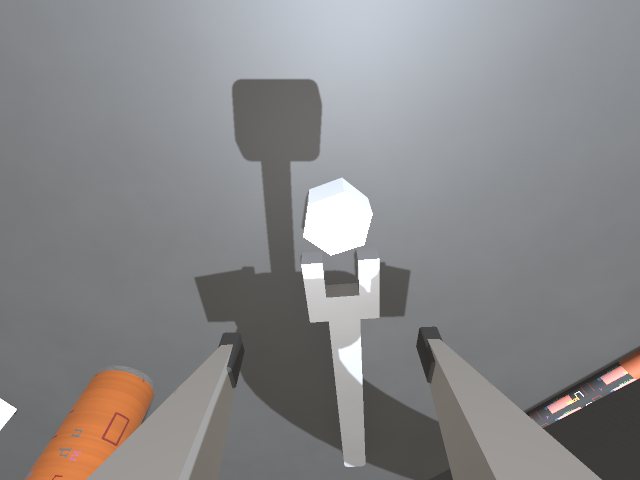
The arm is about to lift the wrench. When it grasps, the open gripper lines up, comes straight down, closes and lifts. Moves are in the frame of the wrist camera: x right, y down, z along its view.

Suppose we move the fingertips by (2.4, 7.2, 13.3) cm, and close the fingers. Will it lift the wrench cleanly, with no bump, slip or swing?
Yes.

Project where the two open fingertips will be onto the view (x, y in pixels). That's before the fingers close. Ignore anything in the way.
(308, 377) and (398, 375)

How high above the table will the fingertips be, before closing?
0.6 cm

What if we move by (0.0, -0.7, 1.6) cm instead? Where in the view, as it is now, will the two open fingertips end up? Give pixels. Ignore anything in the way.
(250, 318) and (407, 313)

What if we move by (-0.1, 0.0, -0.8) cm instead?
(235, 348) and (420, 343)

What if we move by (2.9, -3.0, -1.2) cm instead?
(306, 278) and (498, 272)

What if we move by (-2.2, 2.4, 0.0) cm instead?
(193, 395) and (367, 391)

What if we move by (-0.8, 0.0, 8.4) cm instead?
(260, 304) and (370, 301)

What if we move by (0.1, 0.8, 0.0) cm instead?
(245, 360) and (419, 356)

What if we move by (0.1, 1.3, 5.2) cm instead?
(264, 336) and (392, 332)
